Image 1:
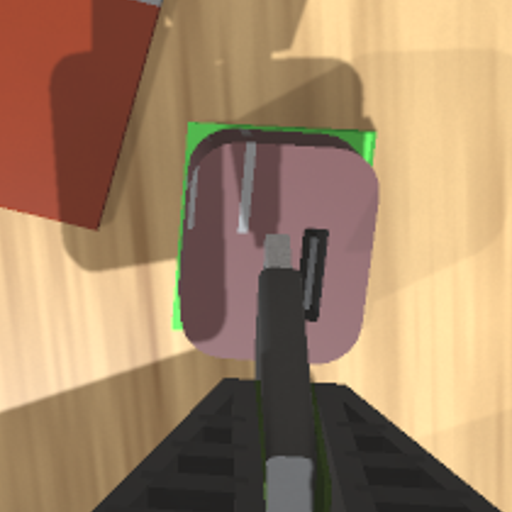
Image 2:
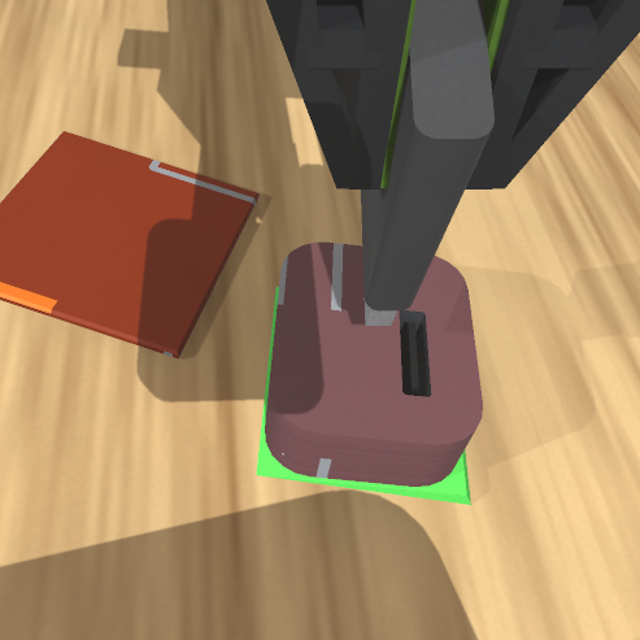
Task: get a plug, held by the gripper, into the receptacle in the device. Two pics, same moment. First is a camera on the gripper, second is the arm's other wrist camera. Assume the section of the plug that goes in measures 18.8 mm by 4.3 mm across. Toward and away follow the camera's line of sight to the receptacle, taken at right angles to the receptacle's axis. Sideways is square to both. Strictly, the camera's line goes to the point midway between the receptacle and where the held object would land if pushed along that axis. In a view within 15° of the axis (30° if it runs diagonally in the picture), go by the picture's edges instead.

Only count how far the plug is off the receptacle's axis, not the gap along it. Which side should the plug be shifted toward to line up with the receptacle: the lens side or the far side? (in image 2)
the lens side

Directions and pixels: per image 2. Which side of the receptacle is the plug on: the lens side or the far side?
the far side

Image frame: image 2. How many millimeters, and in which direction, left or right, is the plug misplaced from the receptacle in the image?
10 mm, left

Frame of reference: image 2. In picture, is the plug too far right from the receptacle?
No

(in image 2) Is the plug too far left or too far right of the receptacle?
left

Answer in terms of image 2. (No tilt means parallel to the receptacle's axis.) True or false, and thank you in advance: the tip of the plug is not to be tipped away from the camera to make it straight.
True

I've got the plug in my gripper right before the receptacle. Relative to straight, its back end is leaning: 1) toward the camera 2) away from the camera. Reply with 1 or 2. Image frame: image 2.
1

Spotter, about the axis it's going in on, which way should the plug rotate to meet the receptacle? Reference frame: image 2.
Clockwise

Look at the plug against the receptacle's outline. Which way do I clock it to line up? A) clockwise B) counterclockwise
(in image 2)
A

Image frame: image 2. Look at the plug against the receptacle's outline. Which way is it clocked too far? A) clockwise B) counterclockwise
B
